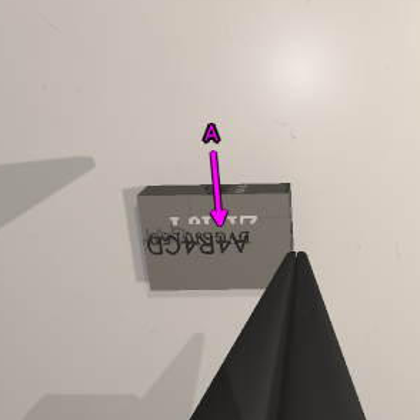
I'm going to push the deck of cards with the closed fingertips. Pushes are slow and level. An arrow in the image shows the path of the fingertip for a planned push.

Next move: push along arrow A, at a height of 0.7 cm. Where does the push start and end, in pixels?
From (213, 152) to (219, 223)

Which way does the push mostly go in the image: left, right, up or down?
down

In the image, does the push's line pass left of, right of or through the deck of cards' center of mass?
Through it

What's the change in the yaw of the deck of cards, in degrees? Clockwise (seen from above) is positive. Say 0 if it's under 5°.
0
